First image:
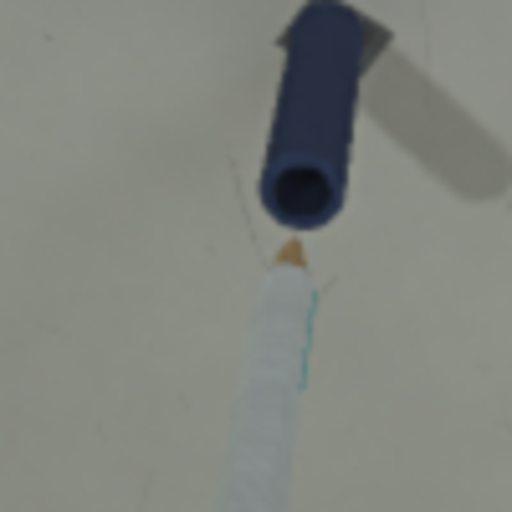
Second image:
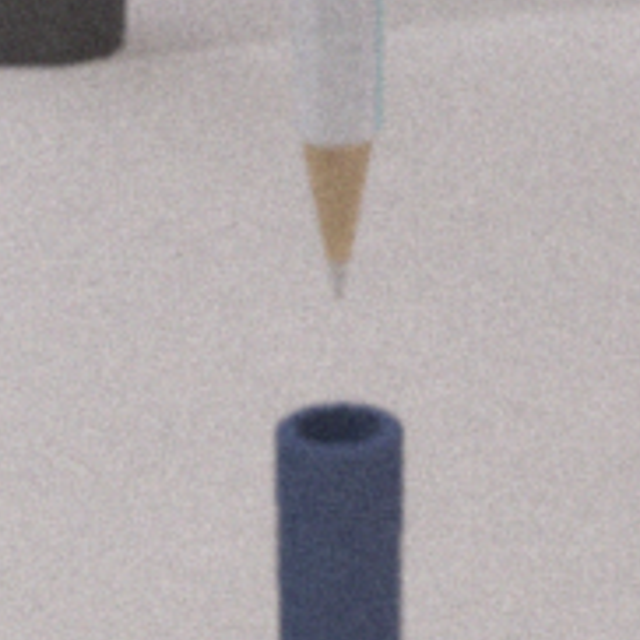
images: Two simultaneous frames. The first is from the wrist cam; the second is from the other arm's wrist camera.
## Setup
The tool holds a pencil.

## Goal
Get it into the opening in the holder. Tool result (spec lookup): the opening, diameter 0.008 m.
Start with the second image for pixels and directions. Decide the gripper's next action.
It's lined up and straight, so guide it straight in.
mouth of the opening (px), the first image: (302, 192)
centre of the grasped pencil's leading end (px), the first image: (295, 233)
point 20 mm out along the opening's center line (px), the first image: (291, 259)
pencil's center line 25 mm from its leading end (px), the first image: (279, 326)
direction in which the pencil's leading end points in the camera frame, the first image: [0.00, -0.40, 0.92]
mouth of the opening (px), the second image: (338, 426)
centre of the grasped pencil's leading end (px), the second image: (338, 298)
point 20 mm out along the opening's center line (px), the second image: (337, 217)
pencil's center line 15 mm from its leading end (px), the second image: (337, 134)
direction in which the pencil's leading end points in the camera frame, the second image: [0.08, 0.86, 0.50]
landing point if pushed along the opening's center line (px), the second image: (339, 426)
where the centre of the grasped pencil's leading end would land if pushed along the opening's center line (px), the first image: (302, 192)
